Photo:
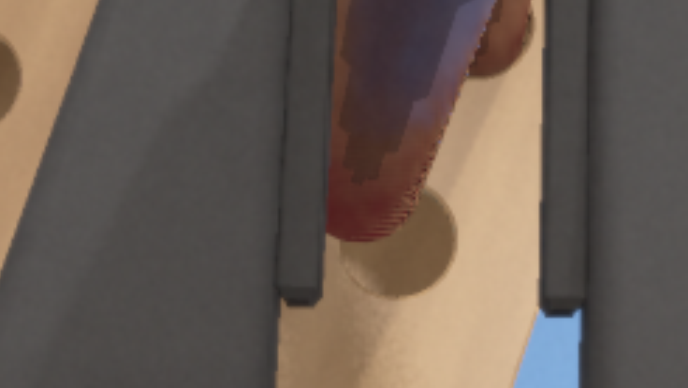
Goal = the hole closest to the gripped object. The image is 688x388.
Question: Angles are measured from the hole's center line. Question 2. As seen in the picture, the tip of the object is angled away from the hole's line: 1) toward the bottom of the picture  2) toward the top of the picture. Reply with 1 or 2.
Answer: 1

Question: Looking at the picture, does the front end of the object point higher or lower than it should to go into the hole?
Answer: lower

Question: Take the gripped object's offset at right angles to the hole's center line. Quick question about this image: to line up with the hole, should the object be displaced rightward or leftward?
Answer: It should be displaced rightward.

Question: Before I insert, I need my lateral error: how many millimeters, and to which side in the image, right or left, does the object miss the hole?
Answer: 2.8 mm, left

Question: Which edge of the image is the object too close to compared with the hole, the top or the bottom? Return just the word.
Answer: bottom

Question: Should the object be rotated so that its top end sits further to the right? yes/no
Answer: no
